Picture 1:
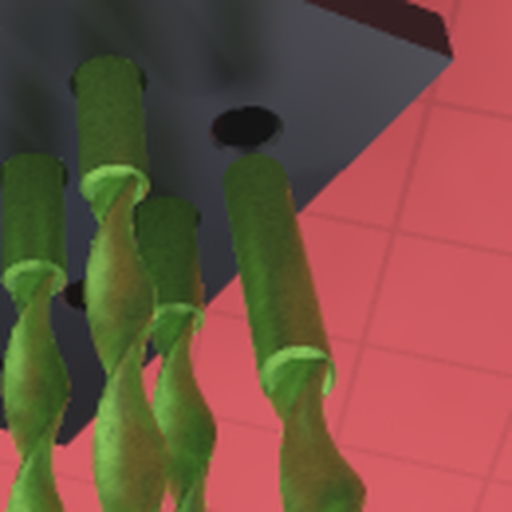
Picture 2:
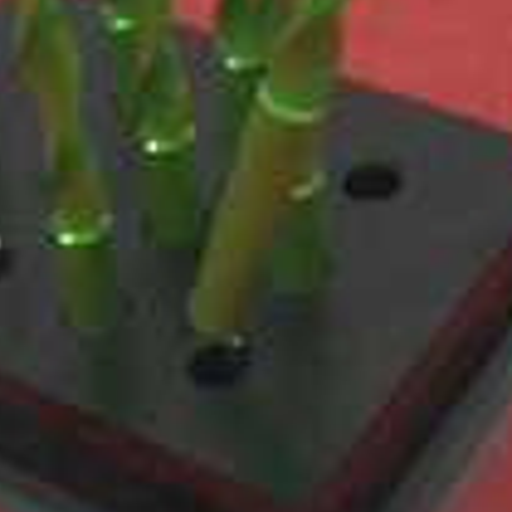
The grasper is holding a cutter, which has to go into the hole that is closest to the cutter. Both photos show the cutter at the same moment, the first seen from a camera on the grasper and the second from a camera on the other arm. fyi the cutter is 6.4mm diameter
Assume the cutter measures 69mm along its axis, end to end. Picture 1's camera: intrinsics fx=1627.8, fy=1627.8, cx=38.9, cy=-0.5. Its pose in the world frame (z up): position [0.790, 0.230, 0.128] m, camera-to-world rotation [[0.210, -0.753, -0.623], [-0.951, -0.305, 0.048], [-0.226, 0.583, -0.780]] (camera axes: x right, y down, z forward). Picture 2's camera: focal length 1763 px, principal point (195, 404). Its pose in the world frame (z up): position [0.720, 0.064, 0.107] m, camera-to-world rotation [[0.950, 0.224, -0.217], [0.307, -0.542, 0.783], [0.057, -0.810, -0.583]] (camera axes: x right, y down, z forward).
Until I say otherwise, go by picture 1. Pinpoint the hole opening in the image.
(246, 131)

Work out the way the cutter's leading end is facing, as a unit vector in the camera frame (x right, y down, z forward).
[0.00, -0.44, 0.90]

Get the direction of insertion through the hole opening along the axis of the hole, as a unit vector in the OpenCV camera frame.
[-0.02, -0.70, 0.72]

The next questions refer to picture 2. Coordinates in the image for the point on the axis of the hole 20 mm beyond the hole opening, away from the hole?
(201, 223)

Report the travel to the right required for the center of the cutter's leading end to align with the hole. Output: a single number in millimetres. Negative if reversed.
0

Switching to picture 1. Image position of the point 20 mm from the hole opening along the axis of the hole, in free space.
(268, 293)

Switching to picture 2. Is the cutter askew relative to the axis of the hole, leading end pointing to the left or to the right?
Left

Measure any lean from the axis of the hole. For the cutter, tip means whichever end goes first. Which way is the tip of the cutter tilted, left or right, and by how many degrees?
Left, 18 degrees

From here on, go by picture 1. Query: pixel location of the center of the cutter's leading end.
(254, 178)

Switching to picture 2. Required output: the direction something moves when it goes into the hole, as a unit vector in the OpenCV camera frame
[0.10, 0.65, 0.75]

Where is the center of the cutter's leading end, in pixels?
(216, 320)

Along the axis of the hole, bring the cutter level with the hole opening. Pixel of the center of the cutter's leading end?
(221, 362)

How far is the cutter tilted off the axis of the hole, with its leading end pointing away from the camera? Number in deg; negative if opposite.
3

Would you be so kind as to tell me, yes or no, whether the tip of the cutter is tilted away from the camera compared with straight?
Yes

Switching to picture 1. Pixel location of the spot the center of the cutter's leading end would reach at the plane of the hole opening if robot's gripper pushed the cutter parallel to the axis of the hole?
(247, 128)

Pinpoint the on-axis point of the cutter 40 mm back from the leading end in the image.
(316, 460)

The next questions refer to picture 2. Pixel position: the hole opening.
(218, 361)

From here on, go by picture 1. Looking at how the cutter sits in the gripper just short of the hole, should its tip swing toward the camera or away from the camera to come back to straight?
Its tip should swing 18° toward the camera.

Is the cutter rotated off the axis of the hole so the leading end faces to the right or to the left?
Left
